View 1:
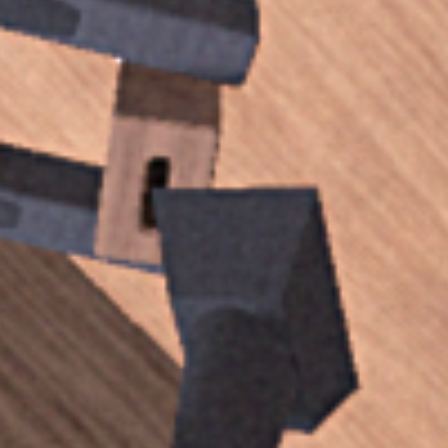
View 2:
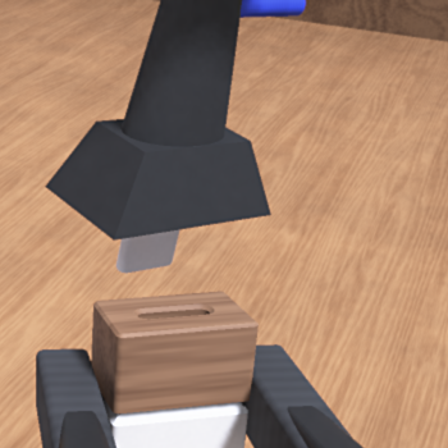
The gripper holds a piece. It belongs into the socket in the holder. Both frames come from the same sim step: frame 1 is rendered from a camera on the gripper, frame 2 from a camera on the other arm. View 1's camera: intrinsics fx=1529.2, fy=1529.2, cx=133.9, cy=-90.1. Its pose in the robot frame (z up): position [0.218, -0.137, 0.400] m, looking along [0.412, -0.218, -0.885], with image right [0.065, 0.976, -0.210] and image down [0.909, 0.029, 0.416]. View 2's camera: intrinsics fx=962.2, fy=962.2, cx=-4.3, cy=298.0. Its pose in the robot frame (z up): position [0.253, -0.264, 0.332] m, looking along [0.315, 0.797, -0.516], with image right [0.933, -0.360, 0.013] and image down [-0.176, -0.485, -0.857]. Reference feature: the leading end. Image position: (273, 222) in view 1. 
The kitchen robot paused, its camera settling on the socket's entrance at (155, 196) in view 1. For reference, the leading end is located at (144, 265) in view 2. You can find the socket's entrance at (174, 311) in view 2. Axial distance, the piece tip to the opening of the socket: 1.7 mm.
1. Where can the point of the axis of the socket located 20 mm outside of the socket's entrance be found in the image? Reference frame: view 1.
(144, 321)
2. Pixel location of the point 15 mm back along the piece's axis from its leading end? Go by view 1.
(251, 322)
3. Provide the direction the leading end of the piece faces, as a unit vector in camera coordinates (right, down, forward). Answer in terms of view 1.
[0.23, -0.50, 0.83]
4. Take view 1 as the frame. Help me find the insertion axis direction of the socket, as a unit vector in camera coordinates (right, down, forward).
[0.07, -0.45, 0.89]
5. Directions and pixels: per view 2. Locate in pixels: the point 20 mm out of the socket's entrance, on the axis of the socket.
(185, 167)
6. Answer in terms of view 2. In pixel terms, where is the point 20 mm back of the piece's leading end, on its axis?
(172, 137)
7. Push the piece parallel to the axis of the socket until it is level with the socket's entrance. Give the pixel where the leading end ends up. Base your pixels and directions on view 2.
(143, 276)
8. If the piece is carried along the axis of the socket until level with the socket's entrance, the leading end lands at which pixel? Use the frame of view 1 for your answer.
(273, 212)
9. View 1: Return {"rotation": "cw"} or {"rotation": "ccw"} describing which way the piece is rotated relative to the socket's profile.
{"rotation": "ccw"}
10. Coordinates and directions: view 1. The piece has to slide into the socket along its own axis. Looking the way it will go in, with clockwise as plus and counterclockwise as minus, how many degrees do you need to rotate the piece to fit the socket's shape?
+18.6°
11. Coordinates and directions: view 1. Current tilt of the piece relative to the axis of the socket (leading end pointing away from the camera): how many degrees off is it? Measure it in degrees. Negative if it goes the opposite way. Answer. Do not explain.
-4.2
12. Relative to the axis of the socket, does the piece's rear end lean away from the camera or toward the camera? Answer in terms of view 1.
away
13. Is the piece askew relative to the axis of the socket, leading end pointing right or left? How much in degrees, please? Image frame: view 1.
right, 9.3°
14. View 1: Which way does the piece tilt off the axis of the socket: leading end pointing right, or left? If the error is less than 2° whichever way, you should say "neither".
right
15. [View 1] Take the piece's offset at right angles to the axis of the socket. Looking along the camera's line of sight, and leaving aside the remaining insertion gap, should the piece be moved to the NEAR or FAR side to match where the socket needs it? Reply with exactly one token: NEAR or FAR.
NEAR
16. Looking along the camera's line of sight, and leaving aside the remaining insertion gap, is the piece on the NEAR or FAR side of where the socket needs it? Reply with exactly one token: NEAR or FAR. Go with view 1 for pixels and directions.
FAR
